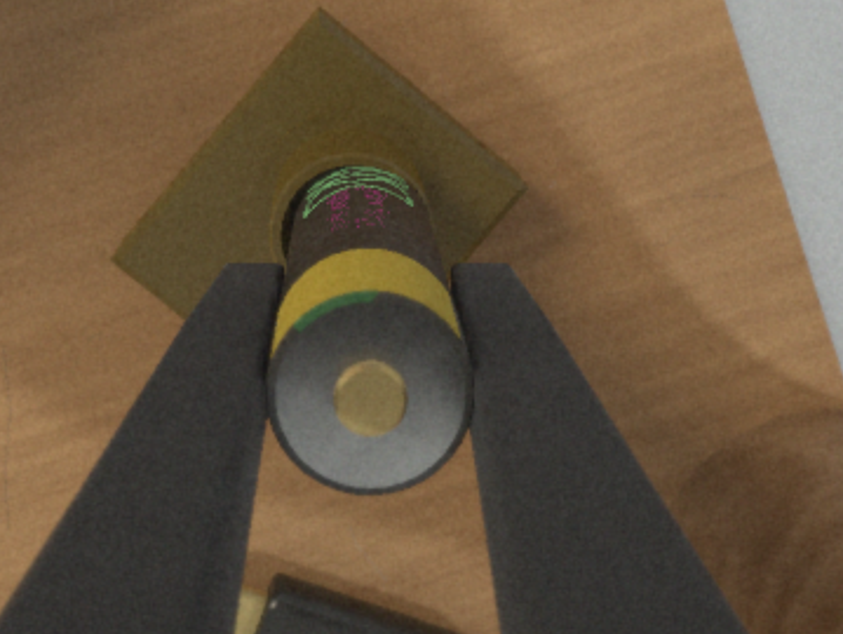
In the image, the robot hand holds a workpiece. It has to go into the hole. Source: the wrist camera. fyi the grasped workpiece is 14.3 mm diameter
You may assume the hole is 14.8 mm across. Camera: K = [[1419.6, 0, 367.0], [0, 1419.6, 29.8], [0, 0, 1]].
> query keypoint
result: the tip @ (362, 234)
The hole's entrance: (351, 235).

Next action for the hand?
Shift the workpiece 1.0 mm left and 0.5 mm toward the bottom of the picture. Then push it straight in.
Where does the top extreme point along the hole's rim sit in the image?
(351, 165)
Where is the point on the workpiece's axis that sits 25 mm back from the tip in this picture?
(365, 298)
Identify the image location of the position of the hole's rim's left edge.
(280, 236)
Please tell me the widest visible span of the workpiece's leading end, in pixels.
139 px
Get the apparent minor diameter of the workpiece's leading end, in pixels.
136 px
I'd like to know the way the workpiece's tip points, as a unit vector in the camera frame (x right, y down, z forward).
[-0.01, -0.07, 1.00]
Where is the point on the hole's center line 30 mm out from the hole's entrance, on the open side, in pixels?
(359, 319)
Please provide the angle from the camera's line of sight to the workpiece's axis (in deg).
12 degrees
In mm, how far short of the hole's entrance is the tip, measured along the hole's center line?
Can't tell exactly when looking along the axis: about 0 to 12 mm. A side view would settle it.
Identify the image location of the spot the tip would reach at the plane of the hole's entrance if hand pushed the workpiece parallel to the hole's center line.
(361, 230)
